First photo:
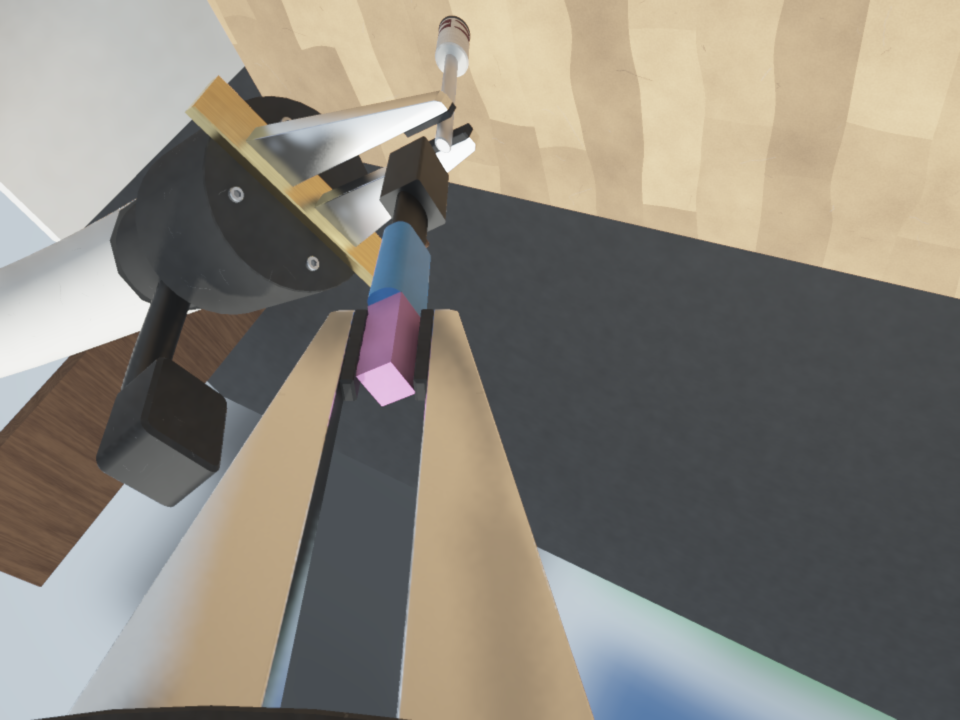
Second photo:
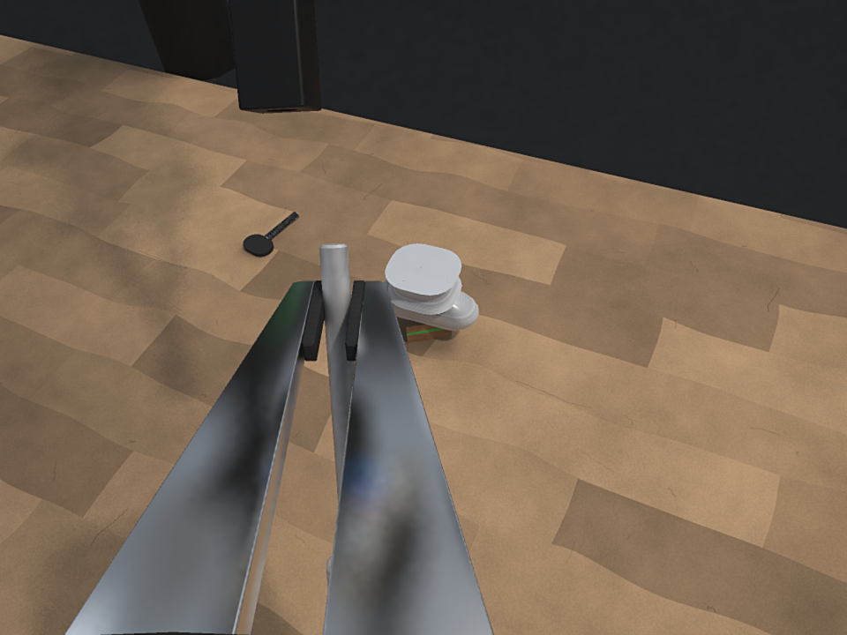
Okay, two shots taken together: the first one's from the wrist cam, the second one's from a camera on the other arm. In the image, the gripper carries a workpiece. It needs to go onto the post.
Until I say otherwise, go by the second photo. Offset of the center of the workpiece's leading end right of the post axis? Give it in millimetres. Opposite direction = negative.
-7.3
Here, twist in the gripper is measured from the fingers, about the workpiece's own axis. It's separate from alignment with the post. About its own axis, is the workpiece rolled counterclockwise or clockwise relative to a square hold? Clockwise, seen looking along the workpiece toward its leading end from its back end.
counterclockwise
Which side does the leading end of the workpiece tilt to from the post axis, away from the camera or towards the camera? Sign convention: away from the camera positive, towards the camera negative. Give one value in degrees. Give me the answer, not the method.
0
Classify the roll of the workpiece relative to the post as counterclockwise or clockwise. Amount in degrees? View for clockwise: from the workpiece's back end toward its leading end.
13 degrees clockwise
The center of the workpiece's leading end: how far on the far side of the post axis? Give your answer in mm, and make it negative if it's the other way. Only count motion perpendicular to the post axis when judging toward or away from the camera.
1.4
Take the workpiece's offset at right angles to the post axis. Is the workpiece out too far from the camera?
Yes
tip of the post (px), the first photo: (443, 145)
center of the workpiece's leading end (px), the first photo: (419, 165)
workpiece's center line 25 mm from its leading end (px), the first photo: (411, 219)
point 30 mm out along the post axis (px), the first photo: (437, 201)
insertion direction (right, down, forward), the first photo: [0.01, -0.66, 0.75]
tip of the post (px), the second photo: (333, 244)
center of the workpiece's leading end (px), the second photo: (281, 110)
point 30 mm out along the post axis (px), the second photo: (321, 70)
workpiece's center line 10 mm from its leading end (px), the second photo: (276, 49)
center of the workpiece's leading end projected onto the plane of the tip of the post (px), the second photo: (293, 245)
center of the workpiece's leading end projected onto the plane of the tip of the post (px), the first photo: (425, 123)
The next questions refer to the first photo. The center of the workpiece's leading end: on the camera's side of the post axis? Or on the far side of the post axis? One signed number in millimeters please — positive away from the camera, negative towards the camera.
-5.2
